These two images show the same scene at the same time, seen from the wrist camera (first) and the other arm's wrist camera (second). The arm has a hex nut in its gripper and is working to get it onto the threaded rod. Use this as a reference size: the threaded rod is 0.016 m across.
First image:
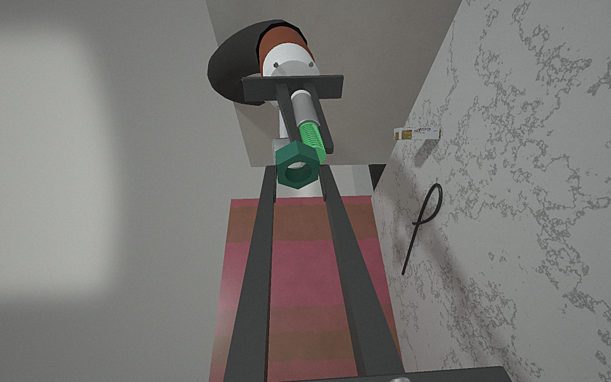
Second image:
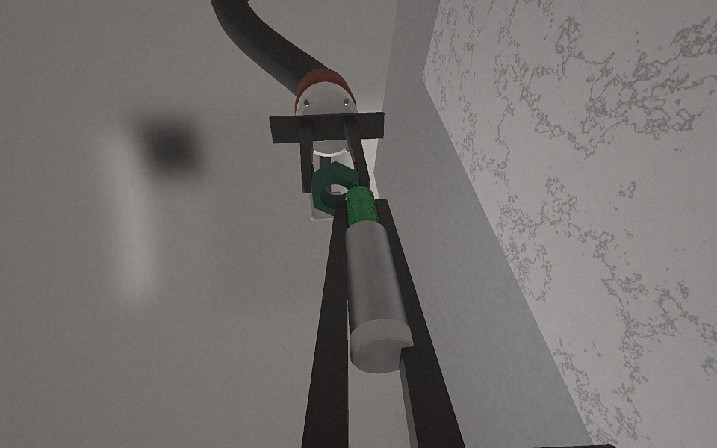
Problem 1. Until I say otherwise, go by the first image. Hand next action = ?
Swing the hex nut's rear end 3° left and 6° to the near side, pivoting on its leading end. Shift the hex nut 12.8 mm right and 2.4 mm to the far side. Then push it straight on.

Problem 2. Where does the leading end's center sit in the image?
(295, 158)

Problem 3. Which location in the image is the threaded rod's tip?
(314, 156)

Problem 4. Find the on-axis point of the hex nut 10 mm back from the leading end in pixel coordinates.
(297, 168)

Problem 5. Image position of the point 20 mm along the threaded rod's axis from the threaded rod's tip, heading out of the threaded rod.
(319, 175)

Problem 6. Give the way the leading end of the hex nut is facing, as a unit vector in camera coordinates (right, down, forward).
[-0.17, -0.71, 0.68]

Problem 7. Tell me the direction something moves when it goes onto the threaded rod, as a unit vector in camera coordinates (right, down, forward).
[-0.11, -0.66, 0.75]

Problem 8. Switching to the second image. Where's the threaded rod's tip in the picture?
(359, 197)

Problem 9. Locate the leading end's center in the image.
(335, 197)

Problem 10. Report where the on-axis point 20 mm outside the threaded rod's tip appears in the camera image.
(356, 180)

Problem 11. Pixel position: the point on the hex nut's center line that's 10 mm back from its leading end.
(336, 186)

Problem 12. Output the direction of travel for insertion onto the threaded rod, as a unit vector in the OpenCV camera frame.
[0.08, 0.60, -0.80]

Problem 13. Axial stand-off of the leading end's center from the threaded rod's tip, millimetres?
1.6 mm

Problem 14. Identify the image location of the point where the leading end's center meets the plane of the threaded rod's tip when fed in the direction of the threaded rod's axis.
(335, 198)

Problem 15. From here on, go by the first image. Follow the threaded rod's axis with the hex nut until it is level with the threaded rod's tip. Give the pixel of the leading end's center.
(295, 157)

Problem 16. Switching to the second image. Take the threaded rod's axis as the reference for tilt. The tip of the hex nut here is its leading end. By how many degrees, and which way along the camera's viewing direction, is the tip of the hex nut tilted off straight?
5° away from the camera
